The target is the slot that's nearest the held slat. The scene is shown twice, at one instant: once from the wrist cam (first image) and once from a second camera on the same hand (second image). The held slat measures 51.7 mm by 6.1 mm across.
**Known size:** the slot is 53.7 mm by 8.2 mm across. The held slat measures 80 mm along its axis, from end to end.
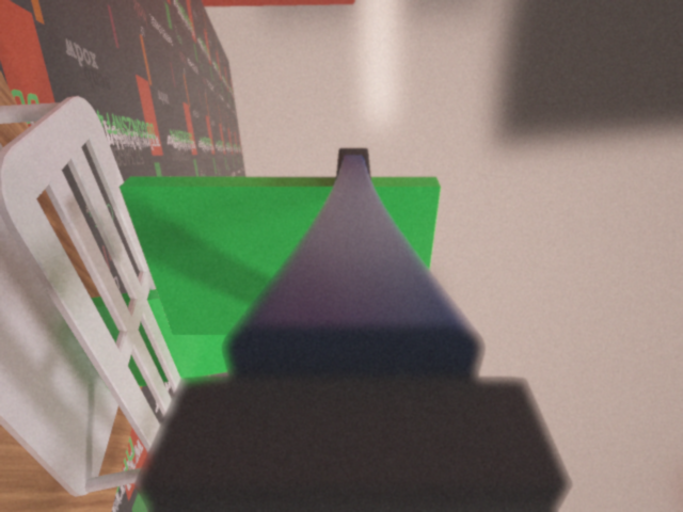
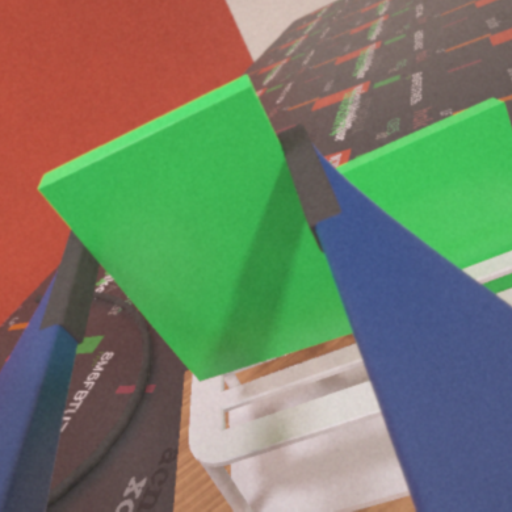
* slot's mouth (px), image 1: (90, 276)
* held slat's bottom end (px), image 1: (153, 264)
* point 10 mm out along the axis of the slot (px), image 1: (128, 272)
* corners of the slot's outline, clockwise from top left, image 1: (51, 183), (126, 330), (120, 350), (38, 199)
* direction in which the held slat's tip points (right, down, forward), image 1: [-1.00, 0.00, 0.00]
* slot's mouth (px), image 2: (302, 390)
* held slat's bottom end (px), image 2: (277, 348)
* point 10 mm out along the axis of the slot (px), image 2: (289, 367)
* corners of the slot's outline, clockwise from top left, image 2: (222, 408), (383, 351), (393, 371), (222, 428)
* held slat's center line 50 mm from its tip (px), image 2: (201, 231)
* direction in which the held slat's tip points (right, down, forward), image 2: [0.47, 0.73, 0.50]
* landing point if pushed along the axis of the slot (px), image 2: (299, 388)
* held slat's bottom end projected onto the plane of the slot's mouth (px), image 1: (90, 271)

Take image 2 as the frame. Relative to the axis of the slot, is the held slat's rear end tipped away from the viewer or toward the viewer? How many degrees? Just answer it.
toward, 12°

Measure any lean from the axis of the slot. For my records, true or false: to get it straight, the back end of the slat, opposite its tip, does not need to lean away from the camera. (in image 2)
False

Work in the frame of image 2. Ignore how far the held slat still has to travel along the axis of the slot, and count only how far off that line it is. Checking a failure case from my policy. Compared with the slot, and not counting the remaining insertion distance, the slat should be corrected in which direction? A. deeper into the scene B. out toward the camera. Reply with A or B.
B

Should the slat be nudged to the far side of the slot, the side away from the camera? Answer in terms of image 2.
No

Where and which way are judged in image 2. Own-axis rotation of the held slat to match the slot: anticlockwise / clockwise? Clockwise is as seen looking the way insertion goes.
anticlockwise

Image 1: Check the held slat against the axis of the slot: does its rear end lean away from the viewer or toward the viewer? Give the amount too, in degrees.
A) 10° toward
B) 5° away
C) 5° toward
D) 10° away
A

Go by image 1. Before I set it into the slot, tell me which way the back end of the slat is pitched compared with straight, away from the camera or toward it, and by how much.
Toward the camera by 10°

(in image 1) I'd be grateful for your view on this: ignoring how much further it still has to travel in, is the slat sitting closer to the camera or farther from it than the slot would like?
farther

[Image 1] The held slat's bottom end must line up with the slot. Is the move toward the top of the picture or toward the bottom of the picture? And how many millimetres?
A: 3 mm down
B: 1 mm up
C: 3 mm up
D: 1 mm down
D

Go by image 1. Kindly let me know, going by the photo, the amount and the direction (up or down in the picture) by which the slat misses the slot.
Up, 1 mm
